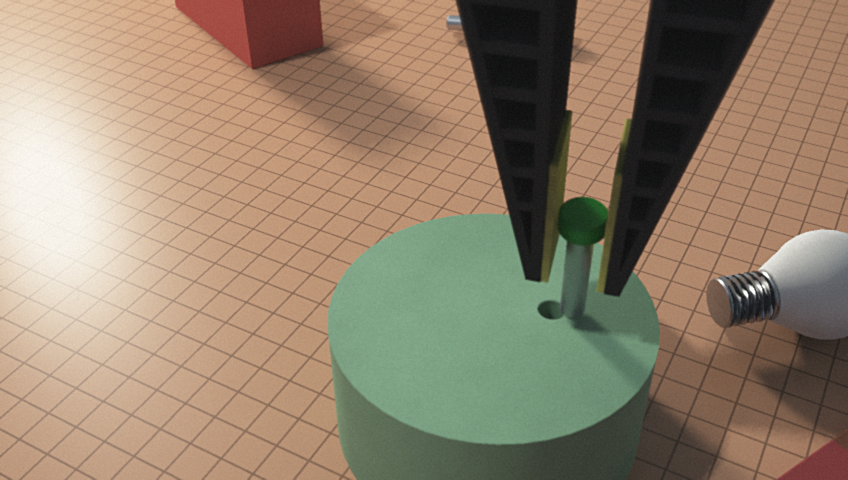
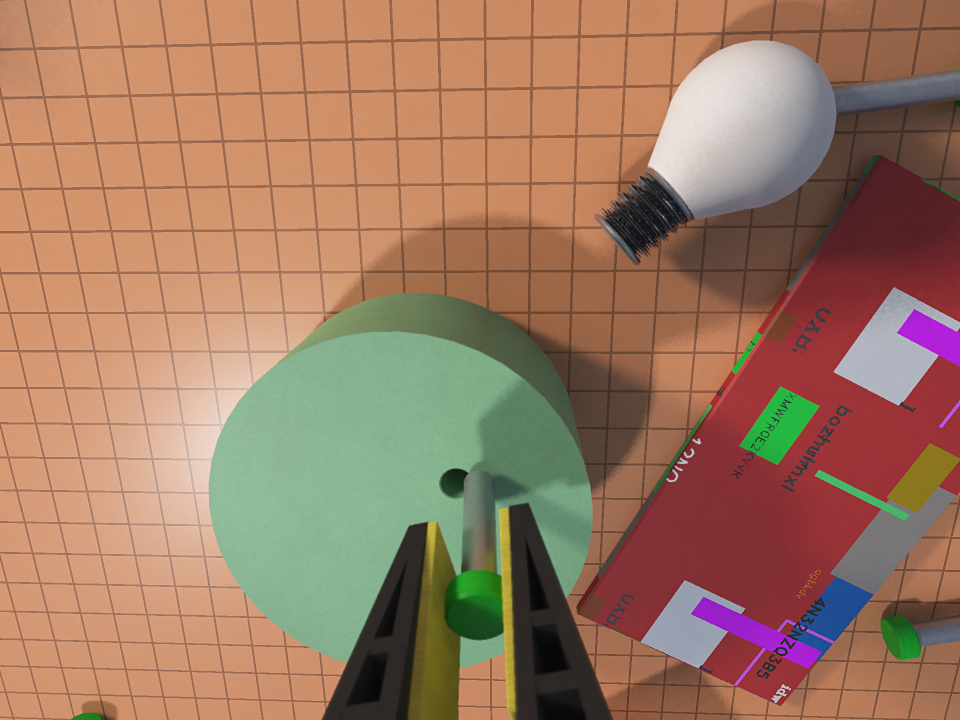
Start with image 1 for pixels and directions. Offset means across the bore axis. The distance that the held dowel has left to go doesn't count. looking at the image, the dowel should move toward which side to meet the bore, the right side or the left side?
the left side
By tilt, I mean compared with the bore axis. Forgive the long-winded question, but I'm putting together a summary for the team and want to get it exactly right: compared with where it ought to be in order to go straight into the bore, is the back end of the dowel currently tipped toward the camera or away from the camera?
Toward
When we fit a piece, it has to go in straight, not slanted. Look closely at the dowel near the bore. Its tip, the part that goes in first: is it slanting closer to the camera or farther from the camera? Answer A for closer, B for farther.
B
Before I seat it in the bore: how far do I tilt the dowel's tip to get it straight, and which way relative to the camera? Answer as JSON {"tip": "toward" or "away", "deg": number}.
{"tip": "toward", "deg": 10}
